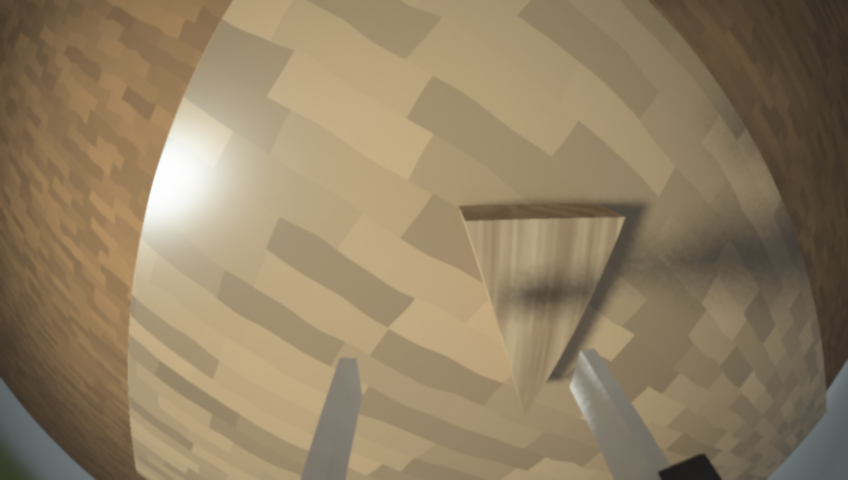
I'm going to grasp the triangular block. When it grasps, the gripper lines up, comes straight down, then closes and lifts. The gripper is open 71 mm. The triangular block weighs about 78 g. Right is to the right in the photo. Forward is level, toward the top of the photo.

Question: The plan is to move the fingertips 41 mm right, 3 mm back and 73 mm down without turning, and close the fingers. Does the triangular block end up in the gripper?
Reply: Yes.
